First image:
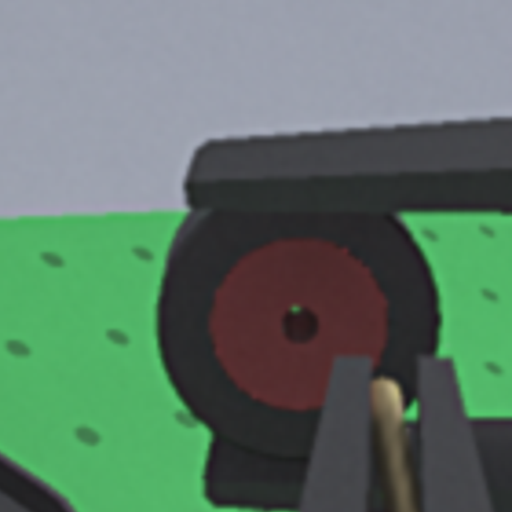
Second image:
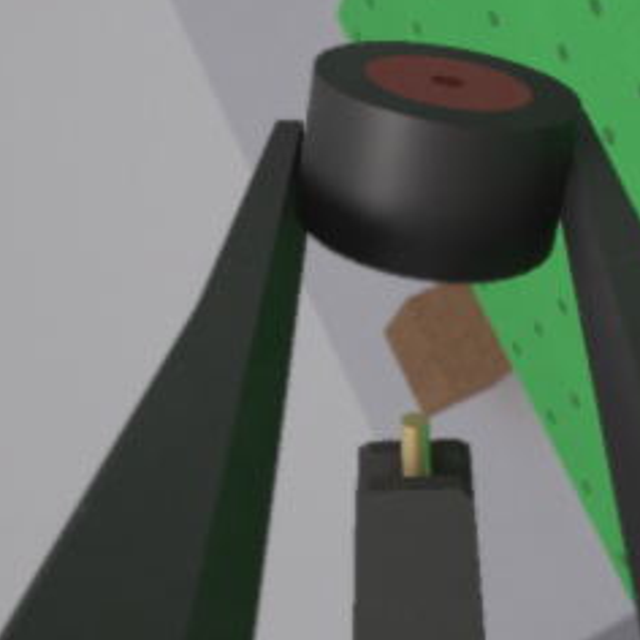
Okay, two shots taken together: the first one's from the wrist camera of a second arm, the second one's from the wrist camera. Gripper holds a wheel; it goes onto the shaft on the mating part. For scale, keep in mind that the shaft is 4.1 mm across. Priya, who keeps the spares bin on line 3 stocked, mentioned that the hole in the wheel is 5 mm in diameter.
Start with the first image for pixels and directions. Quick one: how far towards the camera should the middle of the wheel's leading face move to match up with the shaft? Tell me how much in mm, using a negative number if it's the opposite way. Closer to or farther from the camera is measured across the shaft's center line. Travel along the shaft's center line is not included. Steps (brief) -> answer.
The first image: leading end at (300, 325), shaft at (381, 395)
The second image: leading end at (424, 227), shaft at (415, 419)
Let g be the gap along the axis, d the offset away from the first image's camera, and s the offset to the right in the first image
s ≈ -8.5 mm
In the first image it looks 11.0 mm out along the axis: 0.43 g - 0.9 d - 0.04 s = 11.0
In the second image it looks 26.7 mm out along the axis: 0.85 g - 0.07 d - 0.52 s = 26.7
Solving: g = 26.3 mm, d = 0.7 mm
Answer: +0.7

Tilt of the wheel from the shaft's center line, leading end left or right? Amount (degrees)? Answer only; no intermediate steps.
1° right

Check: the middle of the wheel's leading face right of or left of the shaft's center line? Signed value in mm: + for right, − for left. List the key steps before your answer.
Leading end at (300, 325), shaft at (381, 395)
Gap along the axis ≈ 26.3 mm
Pushed straight on, it lands at (309, 414)
Its miss has a component of 73.4 px left
Scale that way ≈ 8.65 px/mm
Offset = 73.4 / 8.65 = 8.5 mm
Answer: -8.5

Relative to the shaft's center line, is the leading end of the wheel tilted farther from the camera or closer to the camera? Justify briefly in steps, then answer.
Leading end at (300, 325)
20 mm back along its center line: (294, 294)
If it were straight, that would be at (293, 269)
The difference has a component of 23.1 px farther from the camera
At about 6.65 px/mm, that's 23.1 / 6.65 = 3.5 mm
Its back end leans asin(3.5 / 20) = 10° that way, so its leading end points closer to the camera
Answer: Closer

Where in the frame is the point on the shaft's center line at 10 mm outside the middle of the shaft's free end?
(374, 360)

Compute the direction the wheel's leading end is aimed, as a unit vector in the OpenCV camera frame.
[0.10, 0.25, -0.96]

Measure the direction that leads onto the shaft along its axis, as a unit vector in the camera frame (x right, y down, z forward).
[0.10, 0.42, -0.90]

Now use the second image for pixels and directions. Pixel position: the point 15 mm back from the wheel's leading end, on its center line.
(440, 128)

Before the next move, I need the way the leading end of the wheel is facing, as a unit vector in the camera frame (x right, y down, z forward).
[-0.16, 0.93, 0.33]

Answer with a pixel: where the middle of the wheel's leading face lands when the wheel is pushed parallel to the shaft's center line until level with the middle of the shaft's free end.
(428, 389)

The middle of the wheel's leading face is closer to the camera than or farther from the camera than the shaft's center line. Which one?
Farther
